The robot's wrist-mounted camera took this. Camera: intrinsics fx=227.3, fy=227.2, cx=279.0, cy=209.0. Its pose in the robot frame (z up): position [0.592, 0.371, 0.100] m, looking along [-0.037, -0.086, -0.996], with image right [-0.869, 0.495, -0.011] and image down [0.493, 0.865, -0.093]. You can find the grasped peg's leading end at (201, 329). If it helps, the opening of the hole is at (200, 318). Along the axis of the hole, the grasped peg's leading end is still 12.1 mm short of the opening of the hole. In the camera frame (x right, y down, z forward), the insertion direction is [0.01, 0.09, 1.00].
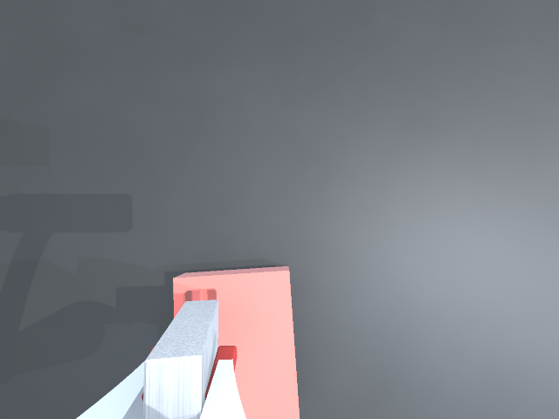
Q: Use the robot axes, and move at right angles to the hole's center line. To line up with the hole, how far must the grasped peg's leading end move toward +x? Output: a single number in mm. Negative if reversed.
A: 3.6

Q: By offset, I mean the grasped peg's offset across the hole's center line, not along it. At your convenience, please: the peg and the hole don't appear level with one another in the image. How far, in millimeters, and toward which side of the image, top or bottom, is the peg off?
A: Toward the bottom, 1.9 mm

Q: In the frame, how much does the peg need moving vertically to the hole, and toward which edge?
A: 1.9 mm, toward the top edge

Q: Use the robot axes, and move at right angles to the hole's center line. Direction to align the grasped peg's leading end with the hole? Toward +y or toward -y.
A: -y

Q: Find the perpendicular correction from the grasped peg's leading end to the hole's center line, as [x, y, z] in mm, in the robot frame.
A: [3.6, -4.3, 0.0]

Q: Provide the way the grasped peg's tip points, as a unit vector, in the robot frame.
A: [0.12, -0.13, -0.98]

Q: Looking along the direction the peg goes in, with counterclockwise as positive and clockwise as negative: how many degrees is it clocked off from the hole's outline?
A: -4°

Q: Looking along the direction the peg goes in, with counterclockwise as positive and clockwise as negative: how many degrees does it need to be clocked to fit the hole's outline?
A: 4°

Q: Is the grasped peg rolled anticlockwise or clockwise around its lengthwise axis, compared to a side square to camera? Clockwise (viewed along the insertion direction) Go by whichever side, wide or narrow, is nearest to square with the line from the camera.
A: anticlockwise

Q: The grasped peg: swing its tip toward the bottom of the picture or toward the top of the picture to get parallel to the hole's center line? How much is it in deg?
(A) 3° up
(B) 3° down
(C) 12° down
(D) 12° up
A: B

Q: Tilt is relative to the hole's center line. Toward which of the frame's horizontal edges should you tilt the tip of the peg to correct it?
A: Toward the bottom edge

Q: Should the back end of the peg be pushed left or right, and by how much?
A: Left, 10°

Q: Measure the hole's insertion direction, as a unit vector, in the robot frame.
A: [0.00, 0.00, -1.00]

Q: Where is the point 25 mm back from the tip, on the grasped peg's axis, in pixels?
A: (193, 352)

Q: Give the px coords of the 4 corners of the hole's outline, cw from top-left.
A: (184, 291), (215, 289), (217, 346), (185, 348)

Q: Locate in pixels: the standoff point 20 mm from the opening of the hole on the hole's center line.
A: (188, 331)

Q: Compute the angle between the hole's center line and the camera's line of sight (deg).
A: 27

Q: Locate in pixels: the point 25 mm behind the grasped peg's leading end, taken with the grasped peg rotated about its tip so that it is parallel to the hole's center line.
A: (185, 349)

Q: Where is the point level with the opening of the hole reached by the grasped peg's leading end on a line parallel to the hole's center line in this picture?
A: (208, 321)

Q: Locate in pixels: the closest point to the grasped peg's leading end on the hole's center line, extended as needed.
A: (193, 325)
